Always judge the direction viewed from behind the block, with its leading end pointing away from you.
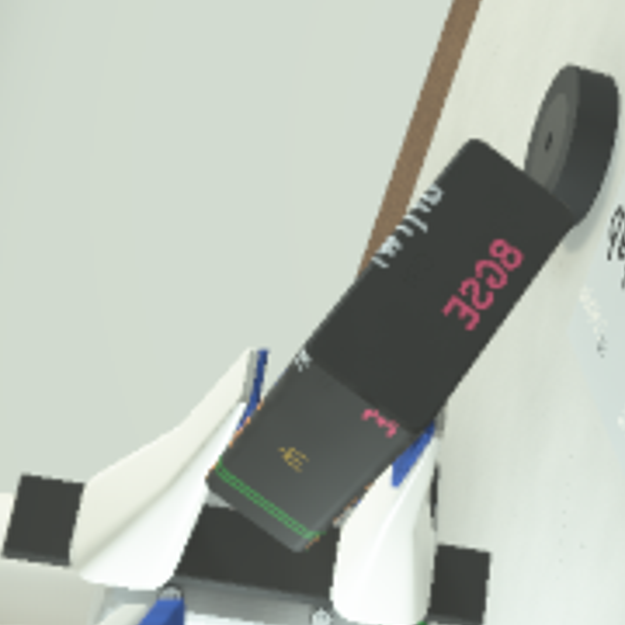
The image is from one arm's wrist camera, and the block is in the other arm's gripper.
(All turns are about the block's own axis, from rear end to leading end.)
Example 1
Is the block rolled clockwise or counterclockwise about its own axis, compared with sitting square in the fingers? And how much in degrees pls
25.9° counterclockwise
